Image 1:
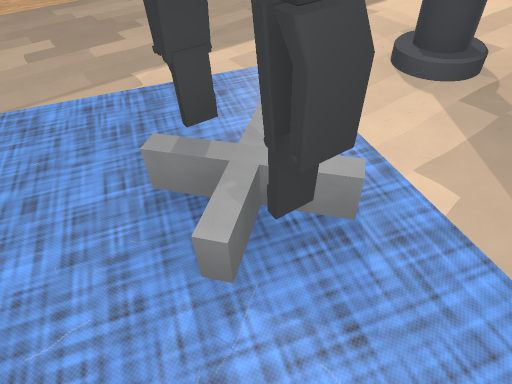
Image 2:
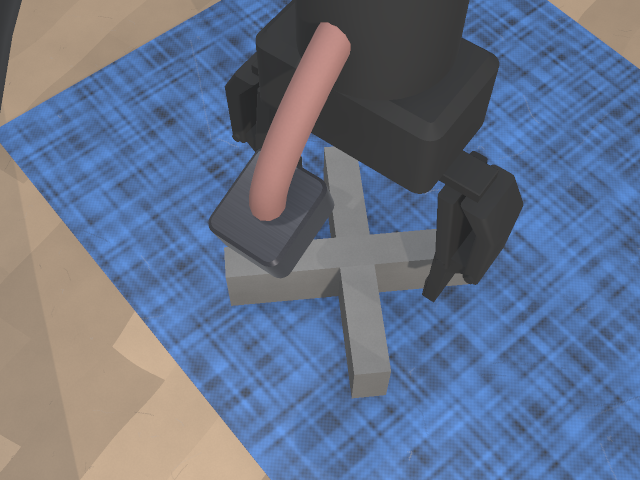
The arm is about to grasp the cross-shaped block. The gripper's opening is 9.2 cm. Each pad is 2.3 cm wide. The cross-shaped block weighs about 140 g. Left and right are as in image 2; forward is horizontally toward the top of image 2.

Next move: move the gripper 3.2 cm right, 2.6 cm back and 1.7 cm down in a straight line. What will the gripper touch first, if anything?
The cross-shaped block
